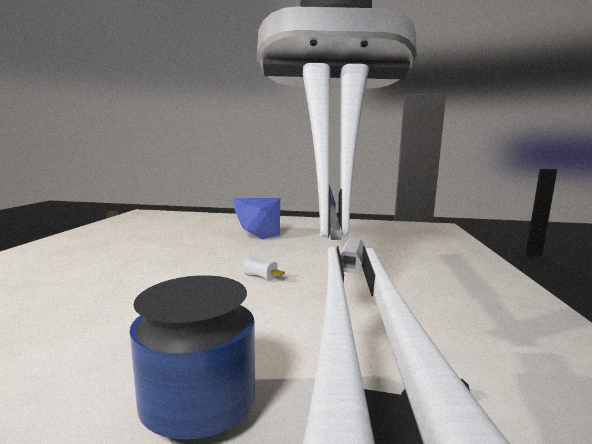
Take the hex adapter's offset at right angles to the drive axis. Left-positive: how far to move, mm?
8 mm

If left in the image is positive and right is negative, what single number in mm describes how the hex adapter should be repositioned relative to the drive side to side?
+8 mm

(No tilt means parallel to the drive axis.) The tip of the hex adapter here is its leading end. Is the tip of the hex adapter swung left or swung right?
It's swung right.

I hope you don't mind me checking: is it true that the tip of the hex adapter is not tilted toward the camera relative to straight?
Yes

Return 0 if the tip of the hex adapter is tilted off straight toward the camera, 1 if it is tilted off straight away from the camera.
1

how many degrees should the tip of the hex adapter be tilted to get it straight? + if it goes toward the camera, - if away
+8°

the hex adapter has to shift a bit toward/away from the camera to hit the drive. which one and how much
toward, 8 mm

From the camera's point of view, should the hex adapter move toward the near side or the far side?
Toward the near side.

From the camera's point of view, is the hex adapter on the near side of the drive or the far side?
The far side.
